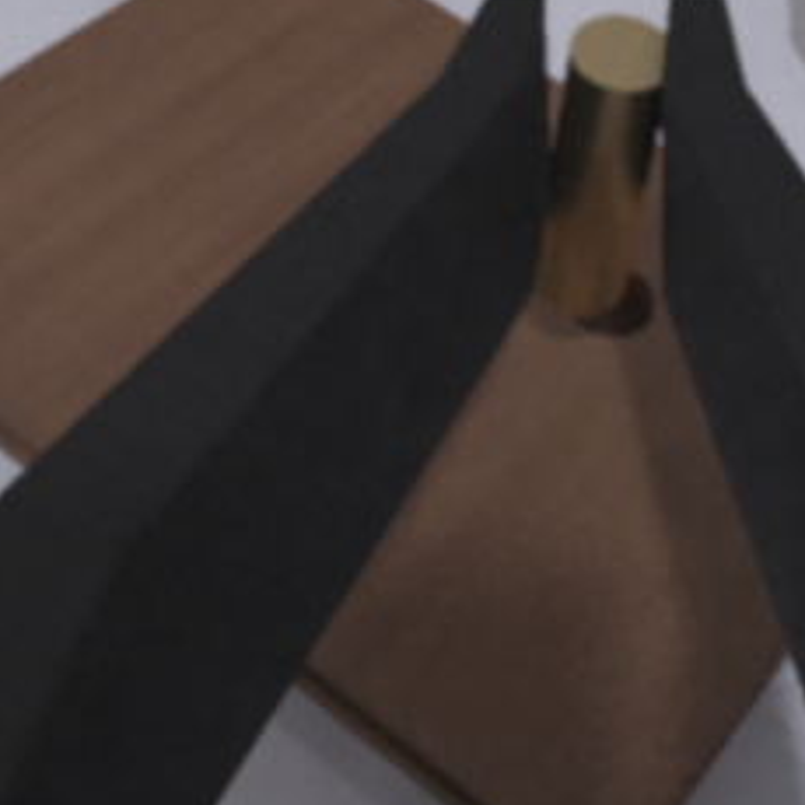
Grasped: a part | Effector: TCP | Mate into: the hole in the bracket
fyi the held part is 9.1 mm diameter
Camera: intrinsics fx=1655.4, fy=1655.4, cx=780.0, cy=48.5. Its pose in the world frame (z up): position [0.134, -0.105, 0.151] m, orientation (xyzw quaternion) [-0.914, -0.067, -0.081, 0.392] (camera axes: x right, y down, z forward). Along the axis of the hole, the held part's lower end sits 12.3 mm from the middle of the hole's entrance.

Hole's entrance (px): (611, 300)
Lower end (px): (579, 278)
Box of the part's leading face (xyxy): [532, 242, 625, 316]
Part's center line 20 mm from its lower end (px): (605, 141)
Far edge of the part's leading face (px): (587, 243)
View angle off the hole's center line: 37 deg
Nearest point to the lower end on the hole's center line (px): (627, 226)
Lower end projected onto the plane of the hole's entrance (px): (565, 352)
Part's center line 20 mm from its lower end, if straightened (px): (605, 141)
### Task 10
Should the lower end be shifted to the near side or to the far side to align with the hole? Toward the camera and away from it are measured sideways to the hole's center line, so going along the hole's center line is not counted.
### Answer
Far side
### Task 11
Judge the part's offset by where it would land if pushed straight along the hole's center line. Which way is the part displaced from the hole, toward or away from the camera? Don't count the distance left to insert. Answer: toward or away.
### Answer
toward
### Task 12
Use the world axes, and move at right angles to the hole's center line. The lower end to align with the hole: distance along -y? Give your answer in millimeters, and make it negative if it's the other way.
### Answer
-7.6
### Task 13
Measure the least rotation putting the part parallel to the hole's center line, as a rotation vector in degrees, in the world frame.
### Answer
[0, 0, 0]
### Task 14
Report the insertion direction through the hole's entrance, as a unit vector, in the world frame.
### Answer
[0.00, 0.00, -1.00]
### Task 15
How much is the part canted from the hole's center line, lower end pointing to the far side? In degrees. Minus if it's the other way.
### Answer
0
